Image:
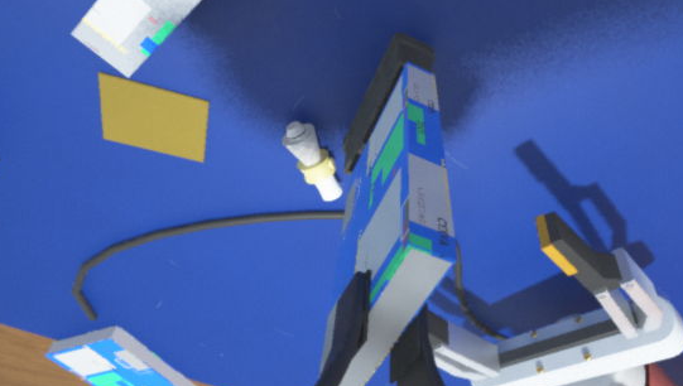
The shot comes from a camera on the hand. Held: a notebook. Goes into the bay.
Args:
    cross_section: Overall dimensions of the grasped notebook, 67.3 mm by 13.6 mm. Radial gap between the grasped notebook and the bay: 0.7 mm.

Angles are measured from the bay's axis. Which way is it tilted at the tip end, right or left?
right

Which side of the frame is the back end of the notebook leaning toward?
Left

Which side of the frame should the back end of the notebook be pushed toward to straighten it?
Right

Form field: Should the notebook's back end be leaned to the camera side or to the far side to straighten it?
The back end should be leaned 5° to the far side.

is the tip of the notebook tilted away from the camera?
yes

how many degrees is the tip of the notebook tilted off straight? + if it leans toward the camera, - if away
-5°

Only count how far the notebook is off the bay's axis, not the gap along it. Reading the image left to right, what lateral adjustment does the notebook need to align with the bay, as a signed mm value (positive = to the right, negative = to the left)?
-2.0 mm

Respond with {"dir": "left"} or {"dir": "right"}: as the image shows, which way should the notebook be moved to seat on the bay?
{"dir": "left"}

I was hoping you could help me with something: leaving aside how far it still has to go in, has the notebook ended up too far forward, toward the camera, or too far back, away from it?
forward

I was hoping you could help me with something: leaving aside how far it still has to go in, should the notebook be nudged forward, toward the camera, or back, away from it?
back

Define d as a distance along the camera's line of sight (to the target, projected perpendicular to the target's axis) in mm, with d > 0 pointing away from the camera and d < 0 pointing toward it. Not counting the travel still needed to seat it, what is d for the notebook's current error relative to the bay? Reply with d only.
-9.1
